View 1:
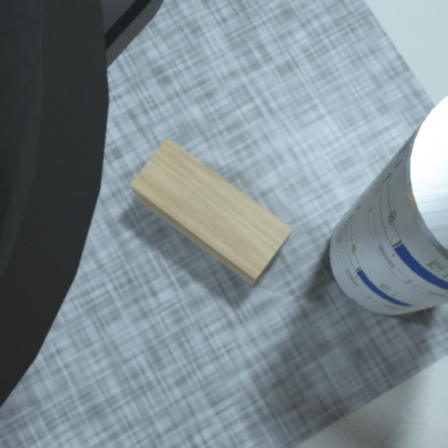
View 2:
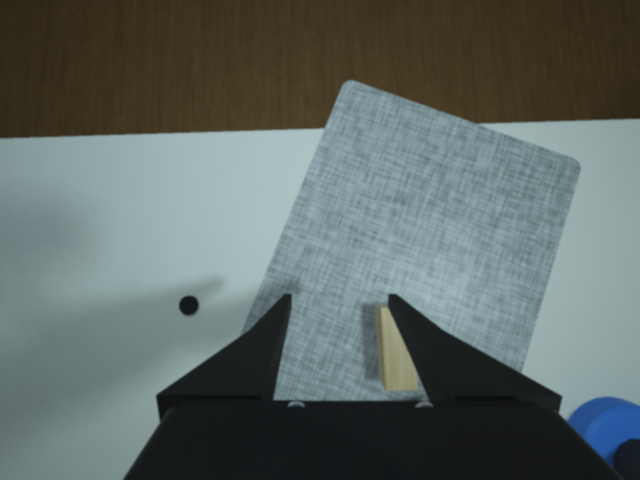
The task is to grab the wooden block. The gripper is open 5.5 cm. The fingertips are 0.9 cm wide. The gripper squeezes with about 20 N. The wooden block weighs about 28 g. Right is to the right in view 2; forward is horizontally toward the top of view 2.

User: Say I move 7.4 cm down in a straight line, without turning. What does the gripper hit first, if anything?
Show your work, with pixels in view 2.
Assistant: Path of the gripper's tip: (339, 299) to (334, 292)
Height above the table: 10.7 cm to 3.4 cm
Nothing is in the way.
Answer: Nothing
